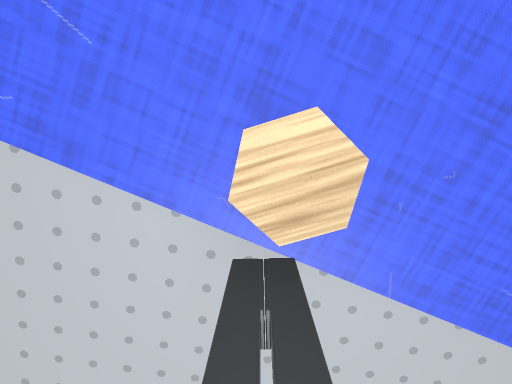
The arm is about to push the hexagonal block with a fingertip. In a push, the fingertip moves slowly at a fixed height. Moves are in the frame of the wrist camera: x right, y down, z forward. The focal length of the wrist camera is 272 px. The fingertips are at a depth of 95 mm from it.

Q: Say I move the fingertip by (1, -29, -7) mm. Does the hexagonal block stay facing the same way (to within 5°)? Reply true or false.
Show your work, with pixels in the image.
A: The push goes from (263, 275) to (266, 192).
In the image, it goes mostly up.
The center of mass is at (290, 171).
The push's line passes left of the center of mass.
Pushing up, left of the center of mass, turns it clockwise.
Answer: false

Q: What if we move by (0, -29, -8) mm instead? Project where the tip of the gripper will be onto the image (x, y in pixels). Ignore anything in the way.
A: (264, 192)

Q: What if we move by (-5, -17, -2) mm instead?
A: (248, 226)
